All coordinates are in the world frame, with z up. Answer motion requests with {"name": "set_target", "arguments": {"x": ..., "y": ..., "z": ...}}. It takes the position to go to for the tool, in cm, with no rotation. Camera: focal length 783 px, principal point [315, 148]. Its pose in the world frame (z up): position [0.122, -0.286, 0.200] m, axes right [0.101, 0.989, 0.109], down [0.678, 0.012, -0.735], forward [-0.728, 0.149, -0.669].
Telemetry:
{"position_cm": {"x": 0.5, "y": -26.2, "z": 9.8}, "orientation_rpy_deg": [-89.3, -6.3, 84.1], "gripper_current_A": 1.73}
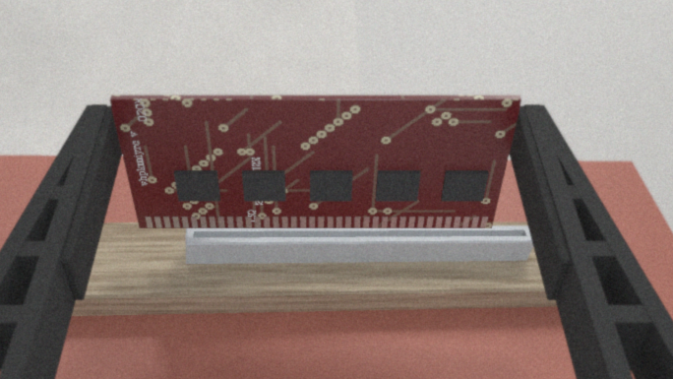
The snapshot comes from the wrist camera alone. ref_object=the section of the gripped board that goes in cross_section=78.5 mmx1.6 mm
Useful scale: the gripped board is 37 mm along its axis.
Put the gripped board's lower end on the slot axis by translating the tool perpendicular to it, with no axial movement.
{"name": "set_target", "arguments": {"x": 0.3, "y": -25.0, "z": 9.8}}
